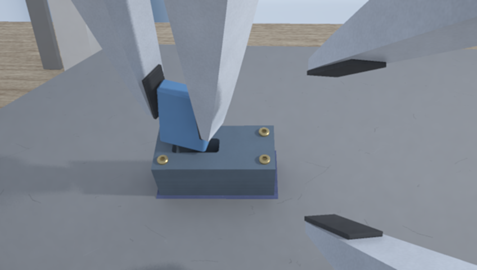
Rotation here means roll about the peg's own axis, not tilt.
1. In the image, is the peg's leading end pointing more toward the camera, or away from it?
away

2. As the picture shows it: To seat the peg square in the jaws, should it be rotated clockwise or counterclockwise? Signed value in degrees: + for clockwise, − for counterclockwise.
17
